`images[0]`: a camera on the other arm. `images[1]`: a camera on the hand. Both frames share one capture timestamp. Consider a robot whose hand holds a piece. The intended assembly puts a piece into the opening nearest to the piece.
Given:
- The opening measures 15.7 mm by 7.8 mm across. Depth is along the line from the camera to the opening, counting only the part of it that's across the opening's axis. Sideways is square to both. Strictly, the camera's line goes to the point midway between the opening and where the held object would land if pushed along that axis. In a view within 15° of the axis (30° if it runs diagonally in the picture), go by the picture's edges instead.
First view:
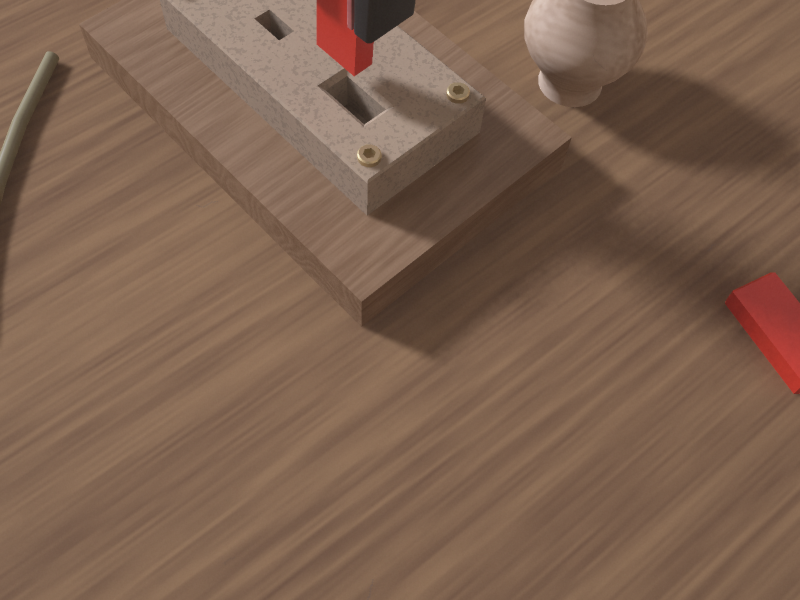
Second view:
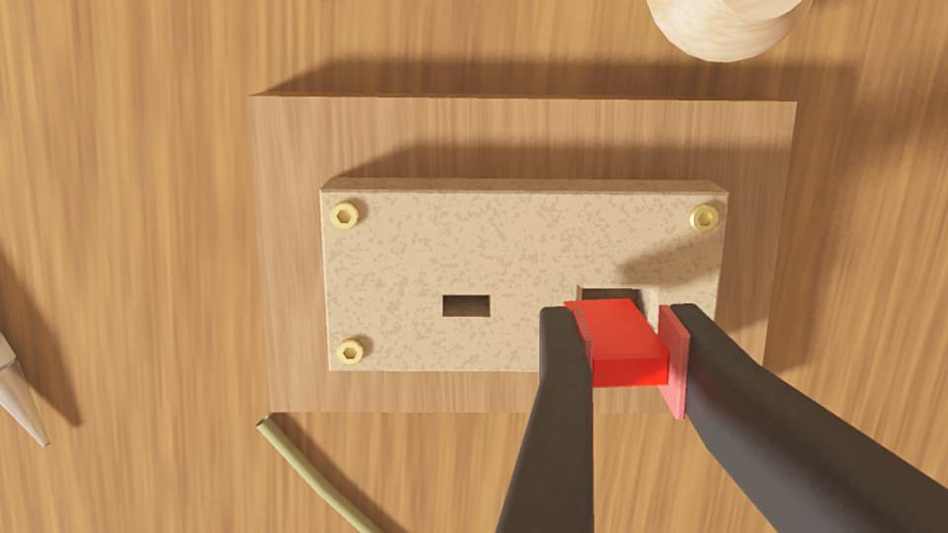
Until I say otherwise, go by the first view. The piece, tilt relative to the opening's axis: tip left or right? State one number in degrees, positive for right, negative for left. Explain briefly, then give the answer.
Tip at [344, 56]
10 mm back along its center line: [345, 28]
If it were straight, that would be at [343, 28]
The difference has a component of 1.5 px right
At about 3.97 px/mm, that's 1.5 / 3.97 = 0.4 mm
Its rear end leans asin(0.4 / 10) = 2° that way, so its tip points left
Answer: -2

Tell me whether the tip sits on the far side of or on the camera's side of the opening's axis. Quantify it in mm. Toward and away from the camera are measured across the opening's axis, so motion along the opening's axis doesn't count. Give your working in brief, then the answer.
The first view: tip at [344, 56], opening at [355, 95]
The second view: tip at [595, 312], opening at [616, 306]
Let g be the gap along the axis, d the offset away from the first view's camera, and s the offset to the right in the first view
s ≈ -2.9 mm
In the first view it looks 10.1 mm out along the axis: 0.66 g + 0.75 d + 0.01 s = 10.1
In the second view it looks -0.9 mm out along the axis: 0.39 g - 0.87 d - 0.3 s = -0.9
Solving: g = 8.6 mm, d = 5.9 mm
Answer: 5.9 mm to the far side

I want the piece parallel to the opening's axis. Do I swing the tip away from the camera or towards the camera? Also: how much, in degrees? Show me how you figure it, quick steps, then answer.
If it were straight, the piece would be seen about 44° from end-on
It's seen about 43° from end-on
Its rear end leans 44 - 43 = 1° towards the camera, so its tip points away from the camera
Answer: 1 degree towards

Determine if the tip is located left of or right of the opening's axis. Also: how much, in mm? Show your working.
Tip at [344, 56], opening at [355, 95]
Gap along the axis ≈ 8.6 mm
Pushed straight in, it lands at [344, 79]
Its miss has a component of 10.7 px left
Scale that way ≈ 3.72 px/mm
Offset = 10.7 / 3.72 = 2.9 mm
Answer: 2.9 mm left

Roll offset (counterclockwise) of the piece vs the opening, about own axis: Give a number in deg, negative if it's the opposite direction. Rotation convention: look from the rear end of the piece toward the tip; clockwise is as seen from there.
+2

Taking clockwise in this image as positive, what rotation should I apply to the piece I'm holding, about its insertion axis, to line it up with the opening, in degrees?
+2°
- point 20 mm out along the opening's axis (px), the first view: [355, 41]
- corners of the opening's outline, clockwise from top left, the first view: [325, 86], [347, 72], [386, 105], [364, 120]
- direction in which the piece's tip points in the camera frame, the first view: [-0.08, 0.47, 0.88]
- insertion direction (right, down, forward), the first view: [-0.04, 0.48, 0.88]
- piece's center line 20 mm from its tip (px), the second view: [616, 347]
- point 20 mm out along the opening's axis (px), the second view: [635, 340]
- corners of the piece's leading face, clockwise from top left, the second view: [565, 302], [625, 300], [624, 322], [565, 324]
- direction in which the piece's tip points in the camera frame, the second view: [-0.05, -0.28, 0.96]
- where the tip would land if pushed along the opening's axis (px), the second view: [589, 299]

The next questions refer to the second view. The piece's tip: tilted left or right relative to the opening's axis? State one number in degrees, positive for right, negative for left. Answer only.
-2
